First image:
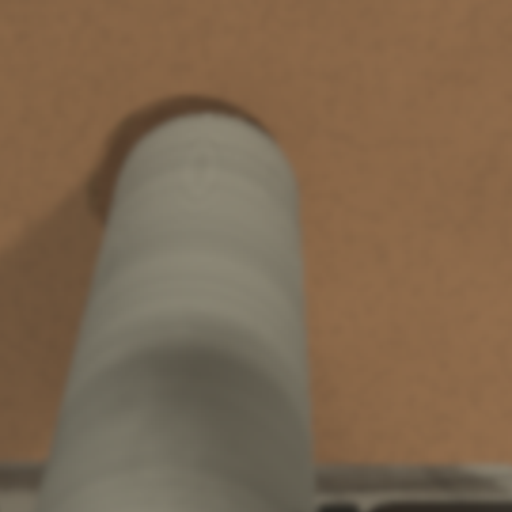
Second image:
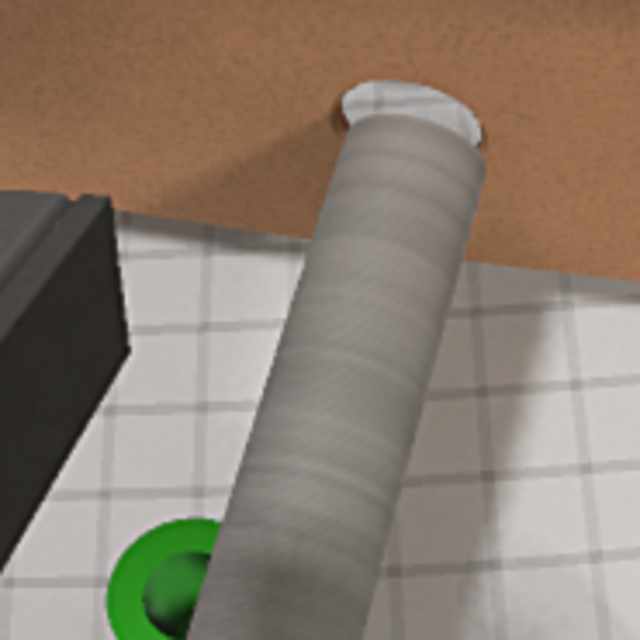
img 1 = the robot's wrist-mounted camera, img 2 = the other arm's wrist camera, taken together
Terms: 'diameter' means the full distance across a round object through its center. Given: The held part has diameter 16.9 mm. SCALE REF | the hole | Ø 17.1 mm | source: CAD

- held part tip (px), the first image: (207, 203)
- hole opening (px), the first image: (189, 195)
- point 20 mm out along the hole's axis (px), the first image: (193, 252)
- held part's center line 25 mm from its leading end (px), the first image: (197, 304)
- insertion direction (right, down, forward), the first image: [0.00, -0.23, 0.97]
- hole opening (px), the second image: (408, 132)
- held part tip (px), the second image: (416, 155)
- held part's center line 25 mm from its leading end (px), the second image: (359, 346)
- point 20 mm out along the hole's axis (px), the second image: (371, 275)
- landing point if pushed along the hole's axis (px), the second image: (421, 133)
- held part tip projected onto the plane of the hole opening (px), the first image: (206, 194)
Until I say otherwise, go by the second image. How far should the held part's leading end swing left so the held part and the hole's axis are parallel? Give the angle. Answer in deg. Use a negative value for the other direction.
2.1
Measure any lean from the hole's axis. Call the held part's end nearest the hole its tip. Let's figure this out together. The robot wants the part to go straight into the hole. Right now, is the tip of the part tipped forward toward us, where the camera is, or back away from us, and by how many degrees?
Forward toward us, 5.3 degrees.
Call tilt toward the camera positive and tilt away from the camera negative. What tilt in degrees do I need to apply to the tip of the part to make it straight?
-5.3°
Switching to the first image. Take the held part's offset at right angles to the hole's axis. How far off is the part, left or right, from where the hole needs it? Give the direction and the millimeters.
1.6 mm right
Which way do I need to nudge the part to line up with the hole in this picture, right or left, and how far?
Left, 1.6 mm
